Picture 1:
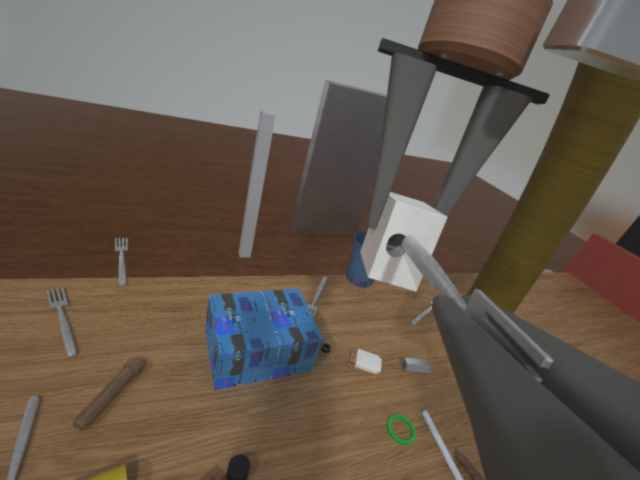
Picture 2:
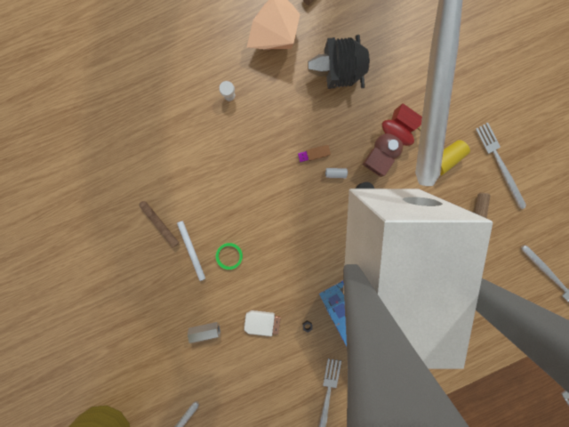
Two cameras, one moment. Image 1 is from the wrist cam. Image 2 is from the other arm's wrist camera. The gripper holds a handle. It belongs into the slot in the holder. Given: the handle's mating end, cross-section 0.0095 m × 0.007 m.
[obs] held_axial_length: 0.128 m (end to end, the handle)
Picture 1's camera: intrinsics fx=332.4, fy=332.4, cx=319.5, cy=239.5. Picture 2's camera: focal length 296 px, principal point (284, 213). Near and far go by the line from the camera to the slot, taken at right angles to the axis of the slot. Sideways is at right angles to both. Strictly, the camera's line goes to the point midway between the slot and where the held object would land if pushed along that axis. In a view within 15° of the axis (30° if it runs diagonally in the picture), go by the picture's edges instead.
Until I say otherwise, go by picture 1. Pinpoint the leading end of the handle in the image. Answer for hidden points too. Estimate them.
(407, 240)
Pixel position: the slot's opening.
(397, 245)
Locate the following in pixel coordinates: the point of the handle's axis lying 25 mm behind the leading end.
(417, 253)
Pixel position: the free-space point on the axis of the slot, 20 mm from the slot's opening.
(404, 255)
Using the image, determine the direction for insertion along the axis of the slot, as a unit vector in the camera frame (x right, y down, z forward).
[0.03, -0.28, 0.96]
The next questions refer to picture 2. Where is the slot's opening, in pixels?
(421, 201)
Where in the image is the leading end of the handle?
(426, 184)
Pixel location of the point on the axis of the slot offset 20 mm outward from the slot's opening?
(428, 149)
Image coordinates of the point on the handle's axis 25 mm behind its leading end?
(435, 112)
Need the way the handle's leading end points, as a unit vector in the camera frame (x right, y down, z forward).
[0.00, 0.96, 0.27]
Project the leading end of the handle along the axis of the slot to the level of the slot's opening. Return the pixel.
(423, 205)
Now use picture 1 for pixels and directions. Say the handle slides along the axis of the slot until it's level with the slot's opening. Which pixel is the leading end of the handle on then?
(404, 237)
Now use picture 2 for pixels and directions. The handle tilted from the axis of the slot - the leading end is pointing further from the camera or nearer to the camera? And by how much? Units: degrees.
0°
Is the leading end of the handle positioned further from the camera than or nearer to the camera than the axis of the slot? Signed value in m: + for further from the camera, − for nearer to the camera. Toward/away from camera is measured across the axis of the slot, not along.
-0.0066
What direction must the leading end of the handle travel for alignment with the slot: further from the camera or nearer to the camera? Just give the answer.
Further
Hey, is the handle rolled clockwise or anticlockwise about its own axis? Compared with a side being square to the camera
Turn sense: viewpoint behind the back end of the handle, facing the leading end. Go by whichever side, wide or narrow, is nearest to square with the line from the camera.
Anticlockwise
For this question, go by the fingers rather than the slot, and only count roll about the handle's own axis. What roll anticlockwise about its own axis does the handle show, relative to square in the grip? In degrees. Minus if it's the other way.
-19
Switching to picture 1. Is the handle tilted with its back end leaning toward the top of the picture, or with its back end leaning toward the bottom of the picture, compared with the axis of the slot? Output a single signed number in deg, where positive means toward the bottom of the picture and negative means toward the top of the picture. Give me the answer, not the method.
0
